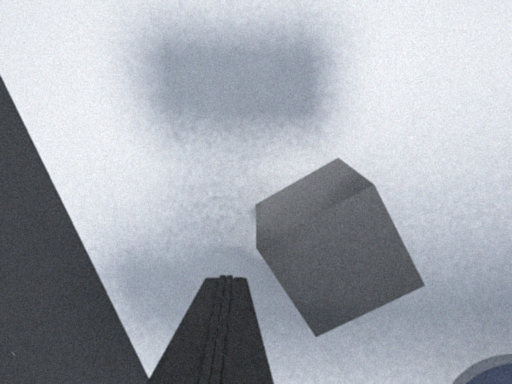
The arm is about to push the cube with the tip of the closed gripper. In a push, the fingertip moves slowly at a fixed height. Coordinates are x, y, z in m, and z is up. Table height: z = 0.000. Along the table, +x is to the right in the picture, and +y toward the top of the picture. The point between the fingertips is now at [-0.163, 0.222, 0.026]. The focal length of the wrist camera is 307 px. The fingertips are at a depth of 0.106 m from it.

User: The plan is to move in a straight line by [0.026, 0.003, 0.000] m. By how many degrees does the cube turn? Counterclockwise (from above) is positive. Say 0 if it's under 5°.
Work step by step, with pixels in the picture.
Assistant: The push goes from [226, 288] to [303, 280].
In the picture, it goes mostly right.
The center of mass is at [328, 239]. Projected to the push's height, it's at [333, 248].
The push's line passes below the center of mass.
Pushing right, below the center of mass, turns it counterclockwise.
Answer: 18
